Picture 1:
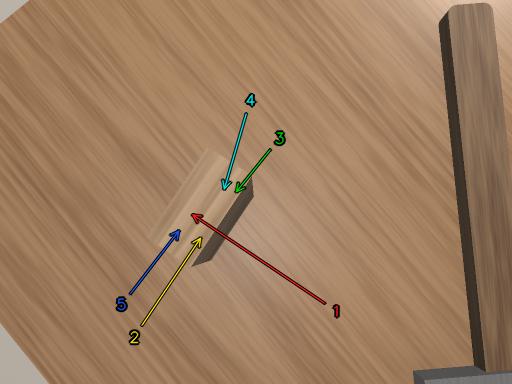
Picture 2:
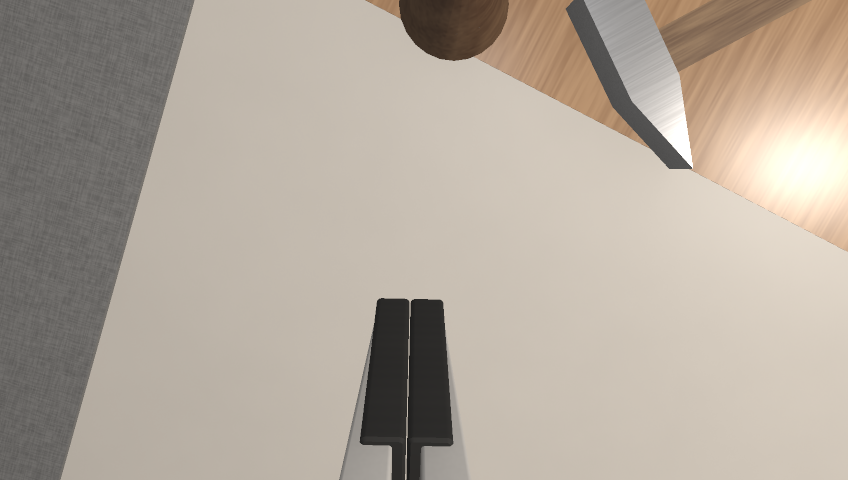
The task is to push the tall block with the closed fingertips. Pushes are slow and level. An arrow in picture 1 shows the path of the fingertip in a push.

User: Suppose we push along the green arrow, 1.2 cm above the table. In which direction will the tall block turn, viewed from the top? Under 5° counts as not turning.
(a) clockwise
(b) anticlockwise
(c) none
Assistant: c
